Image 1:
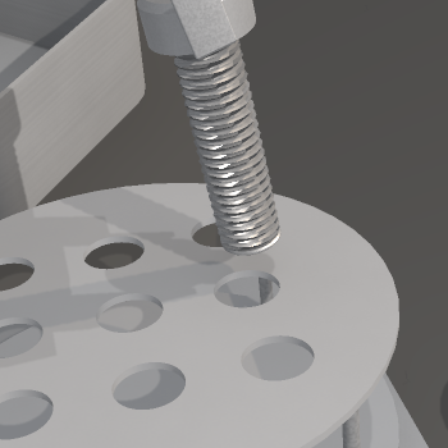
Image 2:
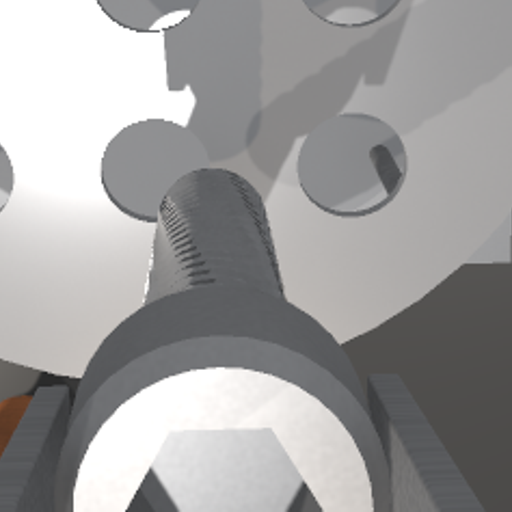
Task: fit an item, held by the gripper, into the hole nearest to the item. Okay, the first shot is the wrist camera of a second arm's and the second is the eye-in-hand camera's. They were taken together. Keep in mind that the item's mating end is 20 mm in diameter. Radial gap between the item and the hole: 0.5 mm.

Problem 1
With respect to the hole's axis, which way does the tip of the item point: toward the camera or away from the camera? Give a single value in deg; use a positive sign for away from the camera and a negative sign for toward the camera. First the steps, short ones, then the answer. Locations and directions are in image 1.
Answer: If it were straight, the item would be seen about 59° from end-on
It's seen about 58° from end-on
Its tail end leans 59 - 58 = 1° toward the camera, so its tip points away from the camera
Answer: 1
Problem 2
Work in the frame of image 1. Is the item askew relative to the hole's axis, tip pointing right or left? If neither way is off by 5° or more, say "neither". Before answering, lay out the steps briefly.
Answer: Tip at [251, 239]
50 mm back along its center line: [217, 96]
If it were straight, that would be at [237, 92]
The difference has a component of 20.6 px left
At about 3.44 px/mm, that's 20.6 / 3.44 = 6.0 mm
Its tail end leans asin(6.0 / 50) = 7° that way, so its tip points right
Answer: right
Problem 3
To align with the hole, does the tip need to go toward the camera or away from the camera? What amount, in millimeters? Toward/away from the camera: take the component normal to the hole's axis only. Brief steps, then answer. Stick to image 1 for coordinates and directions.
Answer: Image 1: tip at [251, 239], hole at [246, 288]
Image 2: tip at [211, 219], hole at [155, 171]
Let g be the gap along the axis, d the offset away from image 1's camera, and s the offset to the right in image 1
s ≈ 3.1 mm
In image 1 it looks 15.5 mm out along the axis: 0.83 g + 0.56 d = 15.5
In image 2 it looks 11.2 mm across the axis (right is positive): 1.0 d - 0.03 s = 11.2
Solving: g = 11.1 mm, d = 11.3 mm
Answer: toward, 11.3 mm
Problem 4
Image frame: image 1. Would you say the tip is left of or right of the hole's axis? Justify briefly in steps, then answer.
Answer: Tip at [251, 239], hole at [246, 288]
Gap along the axis ≈ 11.0 mm
Pushed straight in, it lands at [254, 268]
Its miss has a component of 9.6 px right
Scale that way ≈ 3.12 px/mm
Offset = 9.6 / 3.12 = 3.1 mm
Answer: right
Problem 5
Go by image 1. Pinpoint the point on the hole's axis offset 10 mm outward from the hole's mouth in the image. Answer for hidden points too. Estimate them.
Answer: [244, 261]
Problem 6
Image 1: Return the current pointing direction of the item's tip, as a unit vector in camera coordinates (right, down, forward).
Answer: [0.21, 0.78, 0.59]
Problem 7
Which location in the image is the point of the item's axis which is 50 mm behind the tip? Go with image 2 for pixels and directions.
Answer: [216, 343]
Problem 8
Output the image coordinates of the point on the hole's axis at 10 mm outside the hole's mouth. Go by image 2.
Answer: [152, 192]
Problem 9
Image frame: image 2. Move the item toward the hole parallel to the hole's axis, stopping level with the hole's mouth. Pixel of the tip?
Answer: [211, 194]
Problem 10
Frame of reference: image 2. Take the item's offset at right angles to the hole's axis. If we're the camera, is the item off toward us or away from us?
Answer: away from us
